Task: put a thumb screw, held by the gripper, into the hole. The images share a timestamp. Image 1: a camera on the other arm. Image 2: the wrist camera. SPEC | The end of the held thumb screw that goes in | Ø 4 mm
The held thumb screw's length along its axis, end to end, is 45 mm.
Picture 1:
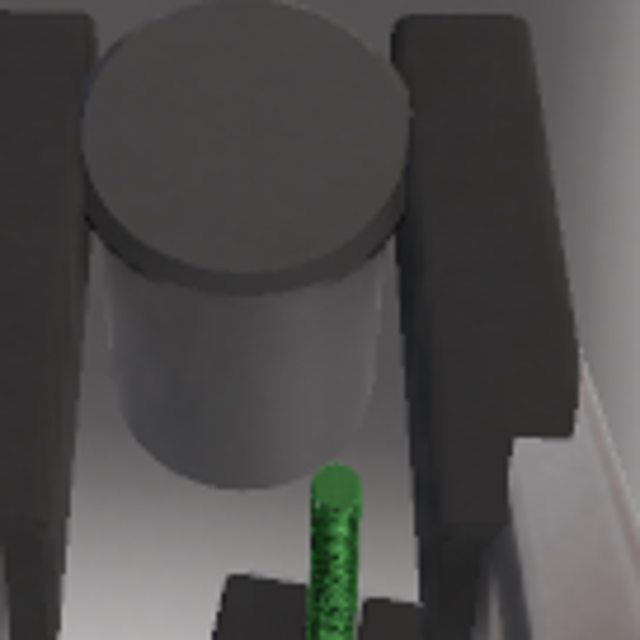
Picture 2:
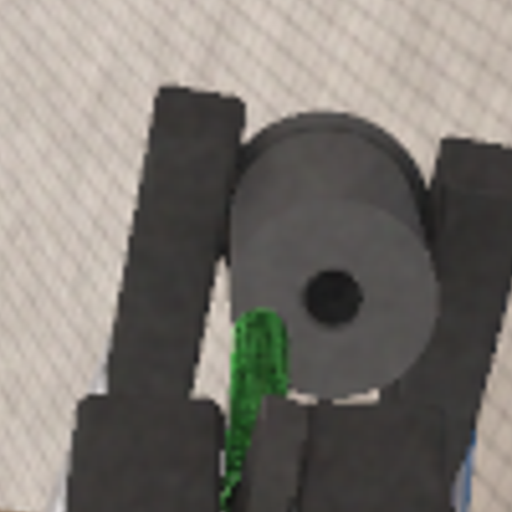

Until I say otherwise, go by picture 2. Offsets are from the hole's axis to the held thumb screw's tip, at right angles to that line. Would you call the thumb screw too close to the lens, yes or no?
Yes

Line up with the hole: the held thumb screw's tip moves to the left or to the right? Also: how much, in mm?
right, 5.8 mm

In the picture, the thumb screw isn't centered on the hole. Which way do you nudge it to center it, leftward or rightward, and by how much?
Rightward, 5.8 mm
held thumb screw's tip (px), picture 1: (336, 486)
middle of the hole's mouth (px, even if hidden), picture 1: (242, 365)
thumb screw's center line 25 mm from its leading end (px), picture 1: (332, 617)
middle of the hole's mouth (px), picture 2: (333, 299)
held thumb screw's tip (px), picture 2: (260, 333)
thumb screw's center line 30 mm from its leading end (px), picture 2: (256, 479)
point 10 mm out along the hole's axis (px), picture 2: (338, 337)
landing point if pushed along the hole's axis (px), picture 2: (257, 235)
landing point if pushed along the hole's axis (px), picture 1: (349, 308)

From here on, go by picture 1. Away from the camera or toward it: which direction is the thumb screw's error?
Away from the camera.

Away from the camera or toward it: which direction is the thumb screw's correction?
Toward the camera.
